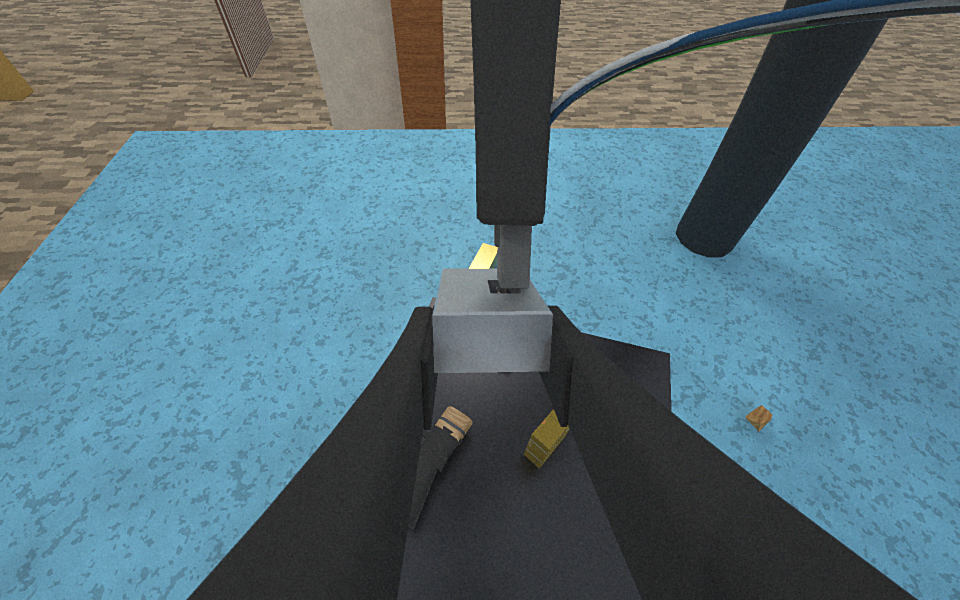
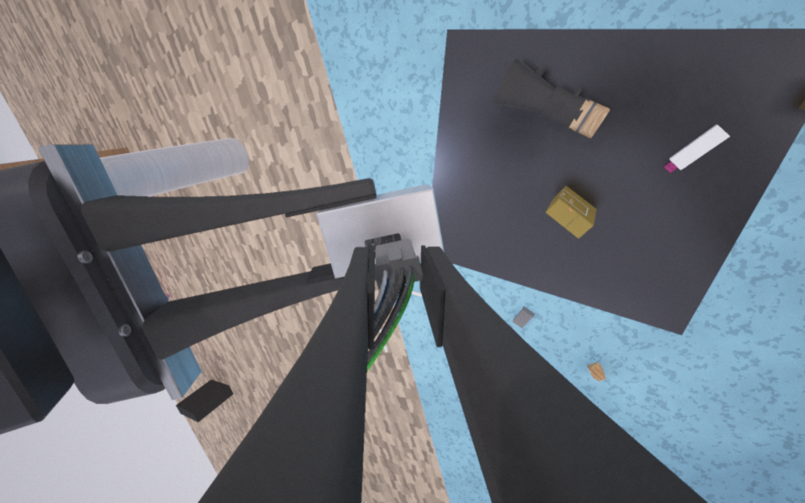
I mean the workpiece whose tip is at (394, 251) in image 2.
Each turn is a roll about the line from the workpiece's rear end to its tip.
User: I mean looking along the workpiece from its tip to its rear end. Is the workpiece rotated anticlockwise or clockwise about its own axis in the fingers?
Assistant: Clockwise

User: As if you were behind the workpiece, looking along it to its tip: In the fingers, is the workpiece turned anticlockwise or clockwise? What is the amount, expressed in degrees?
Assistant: 12 degrees anticlockwise

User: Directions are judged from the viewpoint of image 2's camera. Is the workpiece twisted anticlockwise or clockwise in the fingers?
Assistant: Anticlockwise
